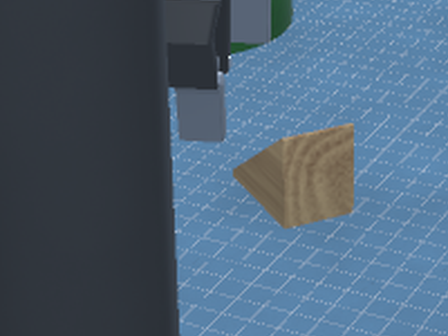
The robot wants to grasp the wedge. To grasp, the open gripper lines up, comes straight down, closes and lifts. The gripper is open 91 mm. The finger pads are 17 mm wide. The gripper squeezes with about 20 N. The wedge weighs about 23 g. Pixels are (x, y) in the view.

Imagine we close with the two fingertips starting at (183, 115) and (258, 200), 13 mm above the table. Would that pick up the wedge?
No
